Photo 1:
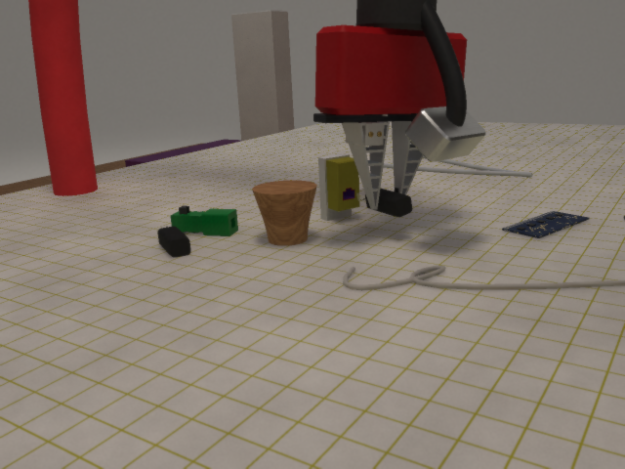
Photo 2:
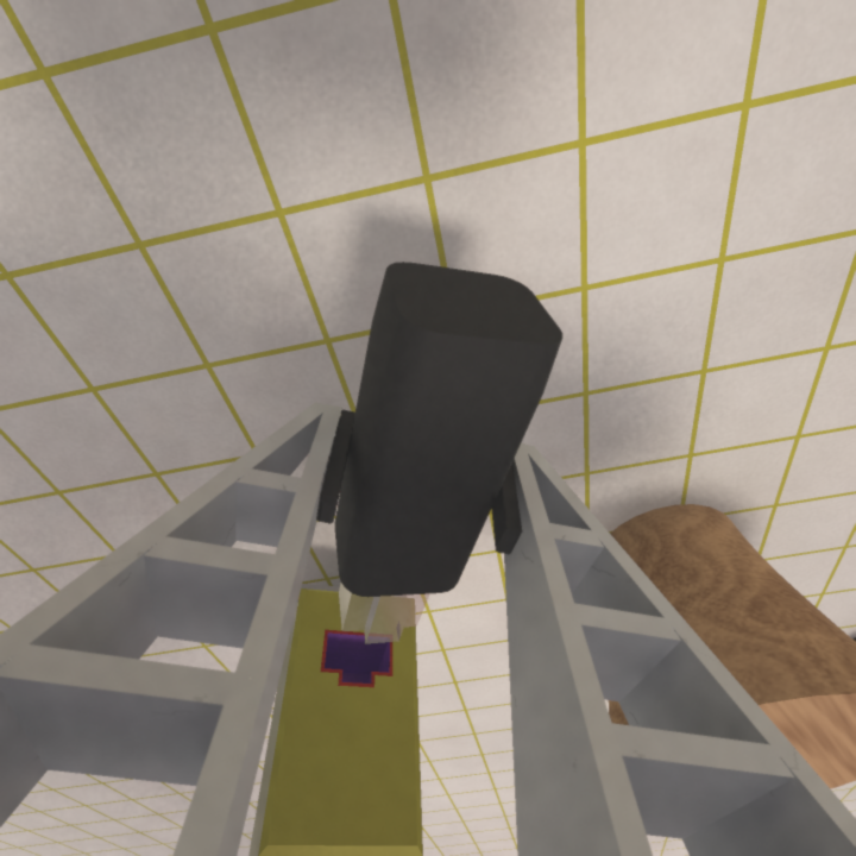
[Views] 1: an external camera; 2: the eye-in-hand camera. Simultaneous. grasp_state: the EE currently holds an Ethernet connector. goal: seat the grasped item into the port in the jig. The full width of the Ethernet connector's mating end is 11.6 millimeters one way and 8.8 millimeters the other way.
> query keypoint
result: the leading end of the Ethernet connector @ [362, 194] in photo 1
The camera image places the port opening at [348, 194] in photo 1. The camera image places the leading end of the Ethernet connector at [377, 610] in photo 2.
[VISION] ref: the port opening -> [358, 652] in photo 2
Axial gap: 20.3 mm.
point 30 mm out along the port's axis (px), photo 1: [369, 200]
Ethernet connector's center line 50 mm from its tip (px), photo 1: [401, 205]
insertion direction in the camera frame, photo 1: [-0.53, -0.22, 0.82]
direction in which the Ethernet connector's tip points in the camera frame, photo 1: [-0.53, -0.22, 0.82]
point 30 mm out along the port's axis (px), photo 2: [387, 553]
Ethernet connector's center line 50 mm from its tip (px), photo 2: [462, 333]
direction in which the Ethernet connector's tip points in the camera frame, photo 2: [-0.23, 0.76, 0.61]
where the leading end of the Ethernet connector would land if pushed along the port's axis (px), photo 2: [358, 671]
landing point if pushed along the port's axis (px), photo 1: [348, 190]
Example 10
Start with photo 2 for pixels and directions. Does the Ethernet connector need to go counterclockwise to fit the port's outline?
No
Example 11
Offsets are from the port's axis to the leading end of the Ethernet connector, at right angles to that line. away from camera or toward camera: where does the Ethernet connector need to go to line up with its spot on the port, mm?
away from camera, 3.4 mm
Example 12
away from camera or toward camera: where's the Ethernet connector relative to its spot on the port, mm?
toward camera, 3.4 mm
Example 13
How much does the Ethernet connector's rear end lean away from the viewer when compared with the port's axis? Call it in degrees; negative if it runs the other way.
0
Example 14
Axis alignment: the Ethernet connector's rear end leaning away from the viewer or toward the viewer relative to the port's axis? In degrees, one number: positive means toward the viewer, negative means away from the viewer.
0
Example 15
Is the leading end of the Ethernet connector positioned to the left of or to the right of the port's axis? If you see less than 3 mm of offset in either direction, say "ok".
ok
